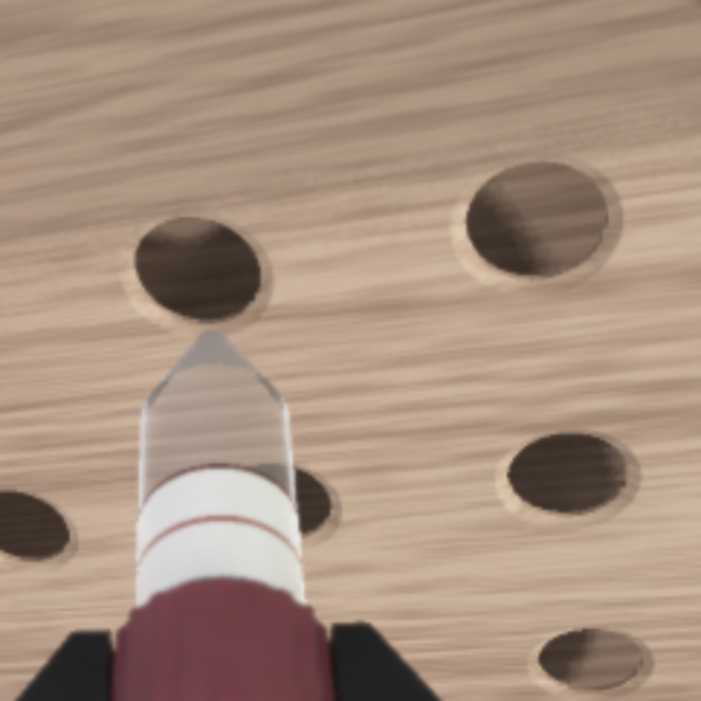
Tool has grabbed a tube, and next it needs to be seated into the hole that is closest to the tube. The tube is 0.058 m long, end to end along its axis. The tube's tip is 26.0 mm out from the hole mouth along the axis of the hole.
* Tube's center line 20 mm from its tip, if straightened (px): (184, 473)
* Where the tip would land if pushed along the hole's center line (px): (243, 203)
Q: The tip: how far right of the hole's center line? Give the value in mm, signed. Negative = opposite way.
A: 3.7
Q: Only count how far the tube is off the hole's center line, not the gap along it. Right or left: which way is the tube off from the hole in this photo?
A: It's off to the right.
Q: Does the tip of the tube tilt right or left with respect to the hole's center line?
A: Left
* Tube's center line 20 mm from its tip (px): (216, 465)
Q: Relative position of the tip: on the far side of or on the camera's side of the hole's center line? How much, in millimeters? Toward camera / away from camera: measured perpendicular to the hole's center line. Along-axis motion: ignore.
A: 12.4 mm to the camera's side
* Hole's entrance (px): (196, 277)
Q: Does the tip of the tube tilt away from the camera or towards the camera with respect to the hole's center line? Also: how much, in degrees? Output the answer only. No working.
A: 5.7 degrees away
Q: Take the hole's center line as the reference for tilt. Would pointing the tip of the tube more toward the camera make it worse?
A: No
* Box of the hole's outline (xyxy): [132, 221, 259, 328]
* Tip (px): (212, 344)
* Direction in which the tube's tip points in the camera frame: [-0.02, -0.74, 0.67]
